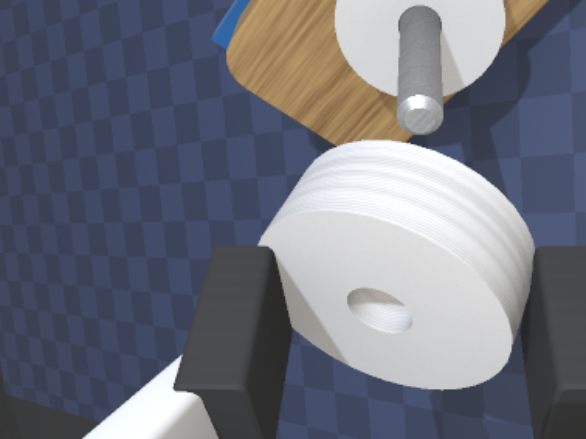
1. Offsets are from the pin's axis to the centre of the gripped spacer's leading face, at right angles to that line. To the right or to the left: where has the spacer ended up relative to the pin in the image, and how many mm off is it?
To the left, 1.0 mm
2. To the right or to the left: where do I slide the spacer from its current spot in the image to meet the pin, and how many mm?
To the right, 1.0 mm
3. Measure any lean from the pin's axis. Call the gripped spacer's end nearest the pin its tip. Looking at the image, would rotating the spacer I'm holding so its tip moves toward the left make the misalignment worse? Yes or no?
No
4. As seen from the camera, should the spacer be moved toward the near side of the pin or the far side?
far
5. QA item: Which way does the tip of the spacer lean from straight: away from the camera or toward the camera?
The tip leans 4° toward the camera.
